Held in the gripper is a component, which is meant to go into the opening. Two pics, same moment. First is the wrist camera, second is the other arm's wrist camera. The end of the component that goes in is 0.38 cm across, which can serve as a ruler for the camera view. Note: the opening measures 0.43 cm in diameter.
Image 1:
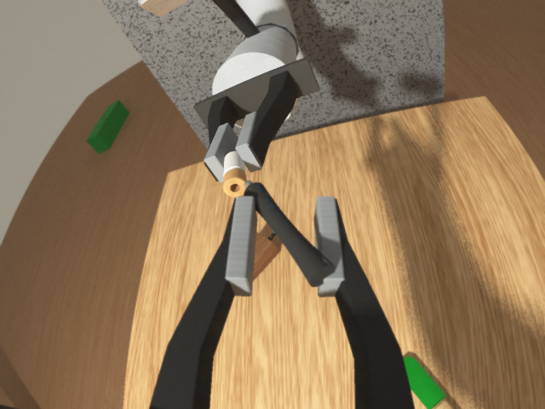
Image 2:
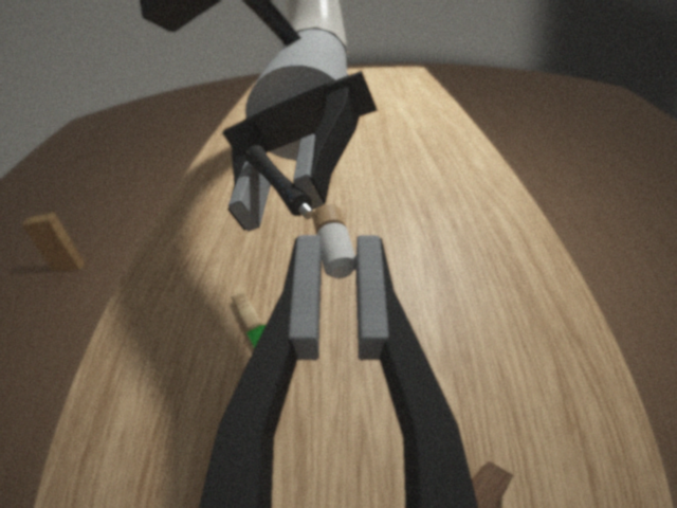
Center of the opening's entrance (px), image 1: (235, 188)
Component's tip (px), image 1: (247, 184)
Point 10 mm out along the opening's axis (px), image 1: (235, 203)
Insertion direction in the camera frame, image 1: [-0.12, -0.64, 0.76]
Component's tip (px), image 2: (309, 214)
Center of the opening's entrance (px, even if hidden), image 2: (326, 214)
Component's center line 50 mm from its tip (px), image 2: (256, 156)
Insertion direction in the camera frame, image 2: [0.21, 0.78, -0.59]
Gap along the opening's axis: 1 mm
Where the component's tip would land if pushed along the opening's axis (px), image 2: (309, 217)
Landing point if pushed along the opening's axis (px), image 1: (247, 182)

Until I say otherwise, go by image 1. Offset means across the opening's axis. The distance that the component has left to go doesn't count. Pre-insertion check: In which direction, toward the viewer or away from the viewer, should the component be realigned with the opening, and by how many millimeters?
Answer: Away from the viewer, 2 mm

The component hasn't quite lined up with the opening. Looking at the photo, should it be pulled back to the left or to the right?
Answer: It should be pulled back to the left.

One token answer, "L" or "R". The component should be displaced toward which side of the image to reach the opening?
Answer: L

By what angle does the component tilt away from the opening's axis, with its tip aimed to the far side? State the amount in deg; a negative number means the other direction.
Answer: 2

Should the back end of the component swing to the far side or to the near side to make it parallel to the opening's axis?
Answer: Far side

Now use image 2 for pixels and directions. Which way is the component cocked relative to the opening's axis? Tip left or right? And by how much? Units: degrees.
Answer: Right, 20°
